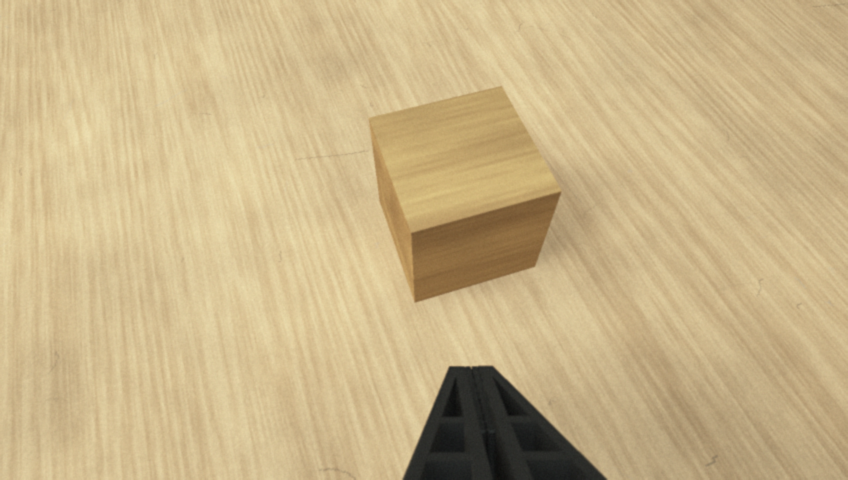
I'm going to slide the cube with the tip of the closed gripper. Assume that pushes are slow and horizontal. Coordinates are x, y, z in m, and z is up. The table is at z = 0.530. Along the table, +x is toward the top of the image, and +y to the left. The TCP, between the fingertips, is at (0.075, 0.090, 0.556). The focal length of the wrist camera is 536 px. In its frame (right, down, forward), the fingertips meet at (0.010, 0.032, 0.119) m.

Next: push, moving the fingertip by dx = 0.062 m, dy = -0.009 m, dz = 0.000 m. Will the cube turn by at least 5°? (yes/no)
yes

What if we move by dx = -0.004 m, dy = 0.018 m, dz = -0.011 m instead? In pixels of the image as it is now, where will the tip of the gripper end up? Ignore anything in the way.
(393, 415)

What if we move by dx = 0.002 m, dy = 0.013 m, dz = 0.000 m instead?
(414, 375)

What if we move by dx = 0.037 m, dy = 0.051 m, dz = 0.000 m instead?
(267, 244)
